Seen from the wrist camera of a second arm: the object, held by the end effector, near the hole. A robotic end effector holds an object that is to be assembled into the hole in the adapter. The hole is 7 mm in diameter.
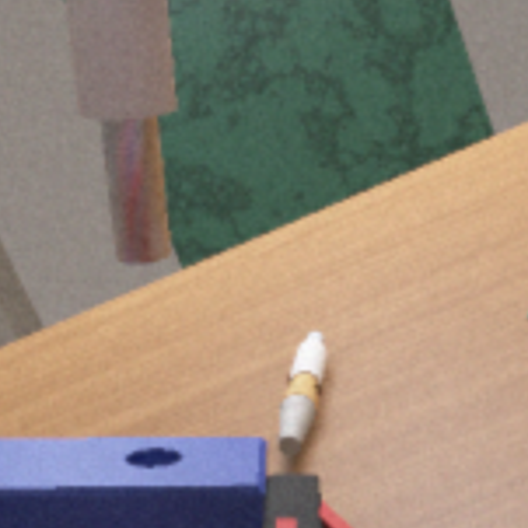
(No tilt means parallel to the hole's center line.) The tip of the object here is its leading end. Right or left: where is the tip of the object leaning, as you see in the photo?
right
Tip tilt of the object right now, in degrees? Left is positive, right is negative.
-3°
